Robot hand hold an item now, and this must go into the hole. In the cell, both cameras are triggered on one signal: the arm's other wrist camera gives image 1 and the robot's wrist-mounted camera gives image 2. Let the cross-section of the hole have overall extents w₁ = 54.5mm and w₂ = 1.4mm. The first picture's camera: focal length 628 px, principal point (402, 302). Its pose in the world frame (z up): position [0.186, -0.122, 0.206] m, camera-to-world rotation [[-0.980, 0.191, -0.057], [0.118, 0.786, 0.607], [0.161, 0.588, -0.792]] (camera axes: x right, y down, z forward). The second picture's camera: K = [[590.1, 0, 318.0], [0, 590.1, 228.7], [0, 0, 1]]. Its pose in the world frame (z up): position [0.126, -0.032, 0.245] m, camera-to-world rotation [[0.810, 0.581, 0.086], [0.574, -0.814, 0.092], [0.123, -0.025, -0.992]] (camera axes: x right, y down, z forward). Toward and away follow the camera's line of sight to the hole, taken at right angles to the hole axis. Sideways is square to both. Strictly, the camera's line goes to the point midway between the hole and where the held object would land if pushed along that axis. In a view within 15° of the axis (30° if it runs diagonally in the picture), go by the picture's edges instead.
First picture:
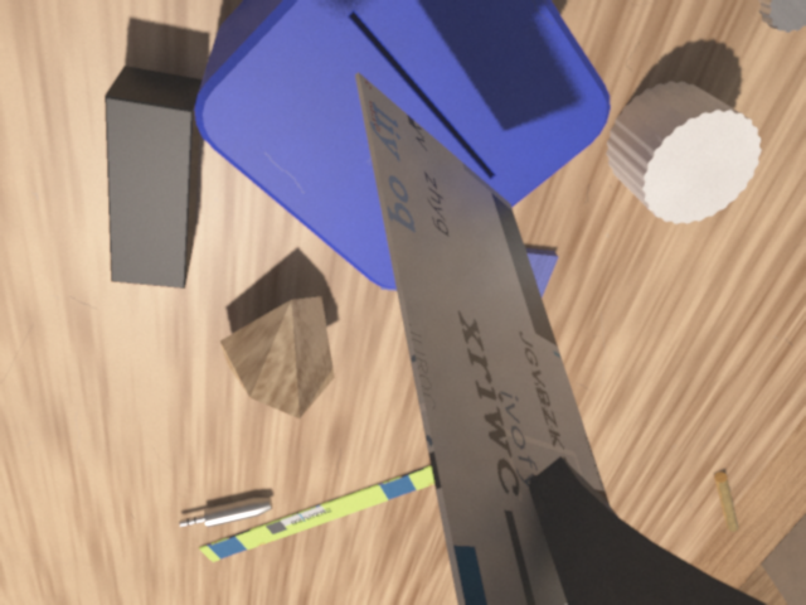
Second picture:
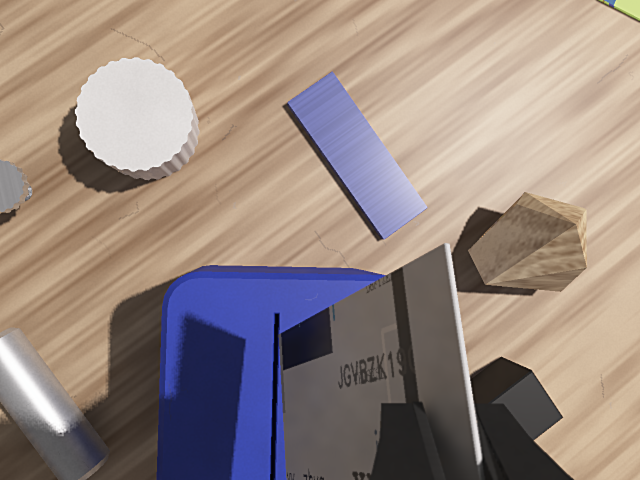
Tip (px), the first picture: (444, 148)
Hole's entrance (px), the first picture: (429, 103)
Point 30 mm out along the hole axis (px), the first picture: (457, 153)
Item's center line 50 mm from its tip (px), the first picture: (505, 368)
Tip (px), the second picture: (285, 436)
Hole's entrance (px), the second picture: (274, 400)
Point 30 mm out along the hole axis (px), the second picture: (280, 431)
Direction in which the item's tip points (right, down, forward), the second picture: [-0.35, 0.32, 0.88]
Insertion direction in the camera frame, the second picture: [-0.12, 0.02, 0.99]
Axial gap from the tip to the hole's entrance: 0.0283 m
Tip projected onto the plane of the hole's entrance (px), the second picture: (279, 407)
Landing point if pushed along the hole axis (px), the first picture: (419, 101)

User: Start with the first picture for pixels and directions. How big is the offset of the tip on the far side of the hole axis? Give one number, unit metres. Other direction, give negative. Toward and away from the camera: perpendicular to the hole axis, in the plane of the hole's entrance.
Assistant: -0.0016

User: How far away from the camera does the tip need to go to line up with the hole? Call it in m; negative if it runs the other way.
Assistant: 0.0016

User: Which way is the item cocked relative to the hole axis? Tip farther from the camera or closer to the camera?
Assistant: Closer

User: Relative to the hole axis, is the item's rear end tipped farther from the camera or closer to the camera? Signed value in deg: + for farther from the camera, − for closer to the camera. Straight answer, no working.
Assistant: 20.3

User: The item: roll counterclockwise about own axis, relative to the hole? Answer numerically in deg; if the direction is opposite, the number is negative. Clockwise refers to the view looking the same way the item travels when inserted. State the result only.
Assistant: 1.5

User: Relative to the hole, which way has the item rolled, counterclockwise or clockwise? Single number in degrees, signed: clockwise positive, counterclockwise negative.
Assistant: -1.5

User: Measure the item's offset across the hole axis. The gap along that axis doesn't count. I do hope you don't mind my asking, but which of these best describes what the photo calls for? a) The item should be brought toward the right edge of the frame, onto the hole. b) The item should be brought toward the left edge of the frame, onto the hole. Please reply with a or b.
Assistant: a

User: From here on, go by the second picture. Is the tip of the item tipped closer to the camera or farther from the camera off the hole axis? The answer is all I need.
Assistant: Farther
